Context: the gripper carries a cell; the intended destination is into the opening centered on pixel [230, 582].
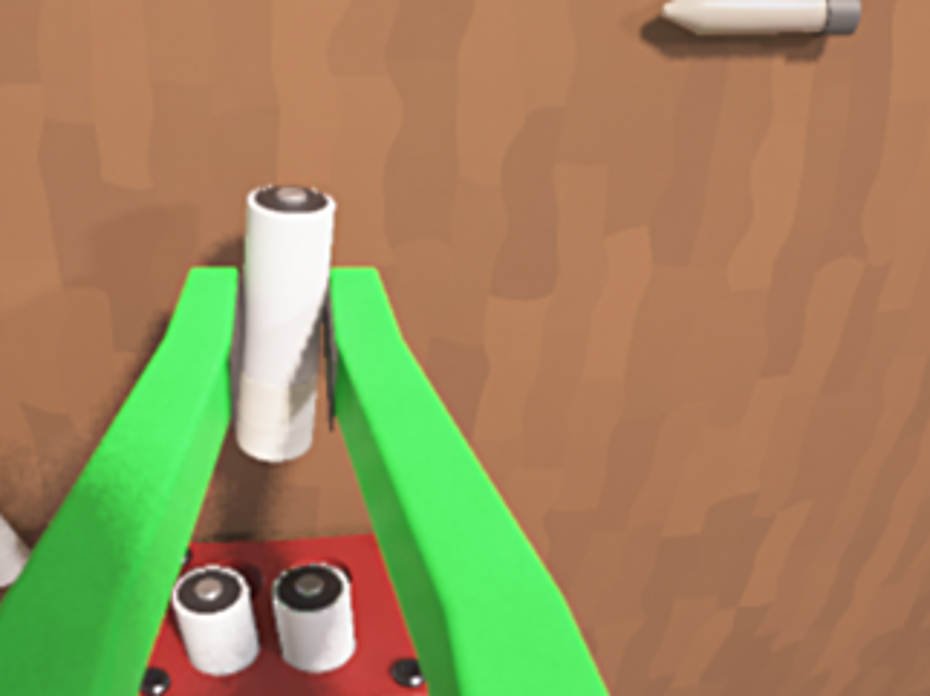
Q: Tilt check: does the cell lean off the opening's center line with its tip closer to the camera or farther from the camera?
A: Farther
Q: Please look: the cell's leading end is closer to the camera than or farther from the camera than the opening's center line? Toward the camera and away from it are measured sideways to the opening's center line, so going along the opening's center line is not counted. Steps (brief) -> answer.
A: Tip at [274, 438], opening at [230, 582]
Gap along the axis ≈ 42.6 mm
Pushed straight in, it lands at [296, 587]
Its miss has a component of 14.6 px closer to the camera
Scale that way ≈ 3.11 px/mm
Offset = 14.6 / 3.11 = 4.7 mm
Answer: Closer
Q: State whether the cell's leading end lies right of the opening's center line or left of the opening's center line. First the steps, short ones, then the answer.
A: Tip at [274, 438], opening at [230, 582]
Gap along the axis ≈ 42.6 mm
Pushed straight in, it lands at [296, 587]
Its miss has a component of 64.1 px right
Scale that way ≈ 4.58 px/mm
Offset = 64.1 / 4.58 = 14.0 mm
Answer: Right
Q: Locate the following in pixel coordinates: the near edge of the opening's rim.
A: [233, 606]
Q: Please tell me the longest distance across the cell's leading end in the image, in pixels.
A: 74
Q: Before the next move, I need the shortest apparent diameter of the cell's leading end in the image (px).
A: 44
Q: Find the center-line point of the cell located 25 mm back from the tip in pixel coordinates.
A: [281, 328]
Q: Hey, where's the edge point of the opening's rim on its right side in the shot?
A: [263, 577]
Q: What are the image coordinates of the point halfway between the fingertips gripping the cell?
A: [283, 304]
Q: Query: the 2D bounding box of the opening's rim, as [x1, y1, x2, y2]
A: [196, 560, 263, 606]
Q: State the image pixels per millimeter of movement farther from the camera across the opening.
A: 3.1
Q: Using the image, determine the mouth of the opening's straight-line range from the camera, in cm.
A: 19.9 cm
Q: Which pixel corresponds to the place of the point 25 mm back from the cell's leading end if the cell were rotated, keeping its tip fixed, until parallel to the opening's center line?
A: [258, 328]
